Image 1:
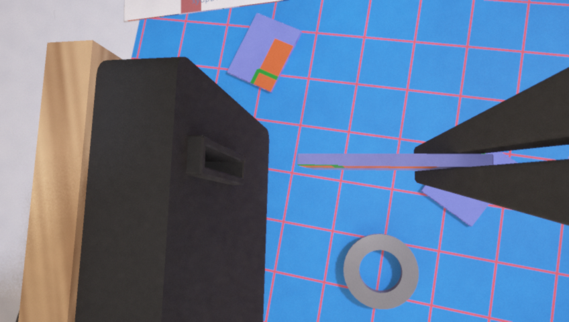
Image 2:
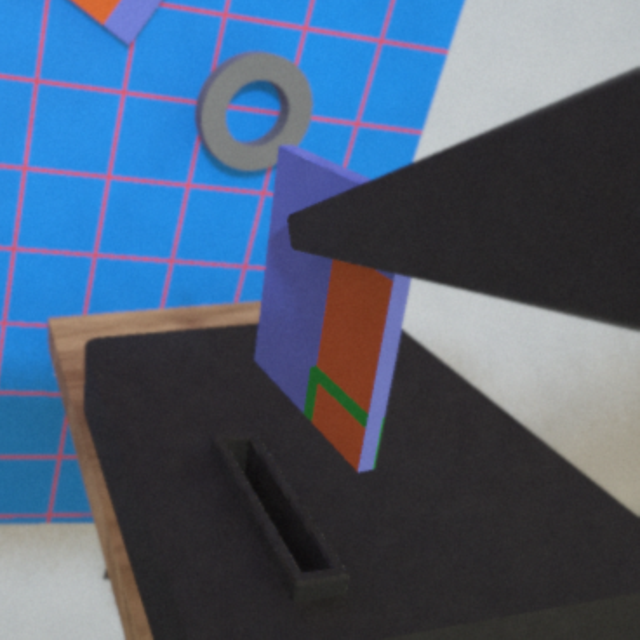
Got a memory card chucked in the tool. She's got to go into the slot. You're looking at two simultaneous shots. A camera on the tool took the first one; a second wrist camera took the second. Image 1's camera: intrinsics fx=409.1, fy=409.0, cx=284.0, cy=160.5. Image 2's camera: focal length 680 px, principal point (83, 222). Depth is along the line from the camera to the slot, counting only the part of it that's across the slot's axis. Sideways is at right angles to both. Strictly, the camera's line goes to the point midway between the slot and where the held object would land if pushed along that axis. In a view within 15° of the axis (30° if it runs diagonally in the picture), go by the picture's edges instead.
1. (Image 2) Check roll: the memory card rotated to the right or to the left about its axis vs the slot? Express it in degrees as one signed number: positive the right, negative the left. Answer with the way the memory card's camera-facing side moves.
4
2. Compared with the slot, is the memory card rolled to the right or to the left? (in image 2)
right
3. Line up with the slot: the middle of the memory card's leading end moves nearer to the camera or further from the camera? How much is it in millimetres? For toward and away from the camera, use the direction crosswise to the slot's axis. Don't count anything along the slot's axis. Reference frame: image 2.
4.3 mm further
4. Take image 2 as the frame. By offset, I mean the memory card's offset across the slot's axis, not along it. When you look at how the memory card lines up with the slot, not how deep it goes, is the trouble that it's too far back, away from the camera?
No
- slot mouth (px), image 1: (227, 163)
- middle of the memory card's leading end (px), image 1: (306, 162)
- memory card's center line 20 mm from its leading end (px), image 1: (408, 163)
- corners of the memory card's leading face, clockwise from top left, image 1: (297, 153), (313, 160), (313, 169), (297, 165)
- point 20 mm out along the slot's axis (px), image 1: (316, 164)
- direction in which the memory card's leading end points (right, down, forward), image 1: [-0.98, -0.01, 0.19]
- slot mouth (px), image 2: (272, 495)
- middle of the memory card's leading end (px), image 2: (306, 409)
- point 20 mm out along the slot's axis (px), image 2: (288, 377)
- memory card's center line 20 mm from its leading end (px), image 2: (327, 267)
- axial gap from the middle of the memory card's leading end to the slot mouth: 18.5 mm
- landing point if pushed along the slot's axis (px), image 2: (290, 521)
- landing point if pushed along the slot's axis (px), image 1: (219, 162)
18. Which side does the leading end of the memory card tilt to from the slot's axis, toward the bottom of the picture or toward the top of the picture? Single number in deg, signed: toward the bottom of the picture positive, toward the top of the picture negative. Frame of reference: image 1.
0
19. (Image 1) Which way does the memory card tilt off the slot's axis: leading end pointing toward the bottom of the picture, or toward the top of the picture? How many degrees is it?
0°
